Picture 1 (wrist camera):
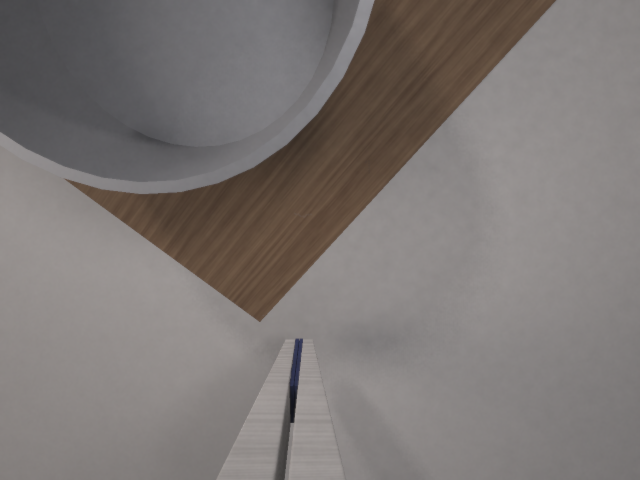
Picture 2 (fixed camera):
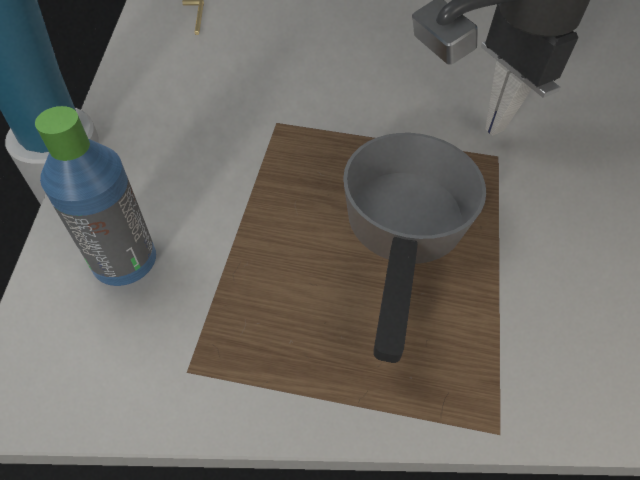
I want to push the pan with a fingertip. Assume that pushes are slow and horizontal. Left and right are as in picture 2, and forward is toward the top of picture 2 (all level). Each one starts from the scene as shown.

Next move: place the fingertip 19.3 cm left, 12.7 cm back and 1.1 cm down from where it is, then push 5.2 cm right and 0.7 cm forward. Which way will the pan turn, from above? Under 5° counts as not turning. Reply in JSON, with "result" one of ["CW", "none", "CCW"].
{"result": "none"}

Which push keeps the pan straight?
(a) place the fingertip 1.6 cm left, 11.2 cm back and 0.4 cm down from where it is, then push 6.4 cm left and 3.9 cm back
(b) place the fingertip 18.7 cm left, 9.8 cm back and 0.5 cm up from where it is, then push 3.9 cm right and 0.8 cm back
(b)

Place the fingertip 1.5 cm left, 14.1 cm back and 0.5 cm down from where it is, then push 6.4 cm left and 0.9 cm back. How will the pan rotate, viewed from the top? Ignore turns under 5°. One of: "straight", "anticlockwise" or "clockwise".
clockwise

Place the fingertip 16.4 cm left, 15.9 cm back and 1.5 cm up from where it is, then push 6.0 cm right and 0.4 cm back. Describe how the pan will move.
It slides, and turns counterclockwise by about 30° (seen from above).

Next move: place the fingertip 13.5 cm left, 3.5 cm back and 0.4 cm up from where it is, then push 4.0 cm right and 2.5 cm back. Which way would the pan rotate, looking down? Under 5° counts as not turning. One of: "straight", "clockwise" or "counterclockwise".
clockwise

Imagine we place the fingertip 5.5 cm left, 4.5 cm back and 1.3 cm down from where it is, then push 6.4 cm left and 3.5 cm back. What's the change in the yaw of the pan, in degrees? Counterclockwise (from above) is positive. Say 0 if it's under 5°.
25
